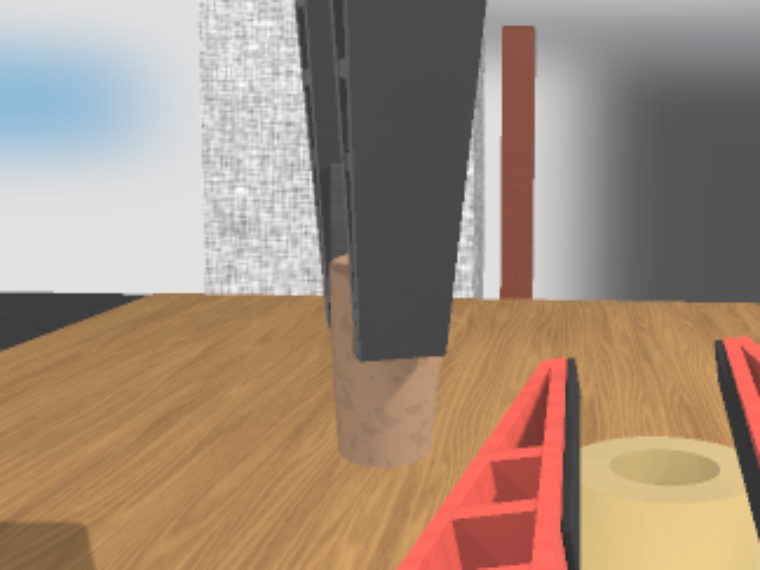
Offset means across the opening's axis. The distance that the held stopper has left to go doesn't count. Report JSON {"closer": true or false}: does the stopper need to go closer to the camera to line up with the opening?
{"closer": true}
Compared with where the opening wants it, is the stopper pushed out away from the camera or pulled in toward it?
Pushed out
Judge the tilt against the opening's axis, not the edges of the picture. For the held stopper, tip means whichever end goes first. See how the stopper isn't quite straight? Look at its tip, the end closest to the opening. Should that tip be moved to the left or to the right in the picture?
Right
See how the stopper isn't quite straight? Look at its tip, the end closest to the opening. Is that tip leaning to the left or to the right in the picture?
Left
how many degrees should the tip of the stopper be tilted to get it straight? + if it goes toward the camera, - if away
+7°
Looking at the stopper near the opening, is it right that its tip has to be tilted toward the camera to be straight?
Yes
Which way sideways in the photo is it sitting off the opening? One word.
left
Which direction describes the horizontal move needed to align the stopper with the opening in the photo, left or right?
Right
